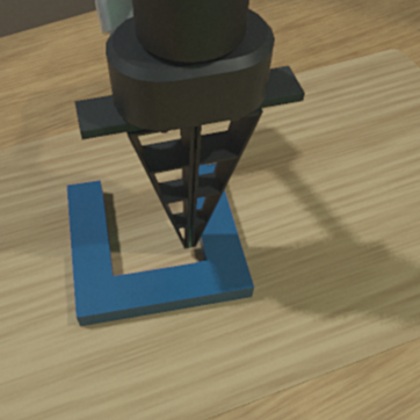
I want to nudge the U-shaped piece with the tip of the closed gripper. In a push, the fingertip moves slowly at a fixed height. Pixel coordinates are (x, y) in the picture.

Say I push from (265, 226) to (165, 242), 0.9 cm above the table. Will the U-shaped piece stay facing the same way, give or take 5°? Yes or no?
Yes
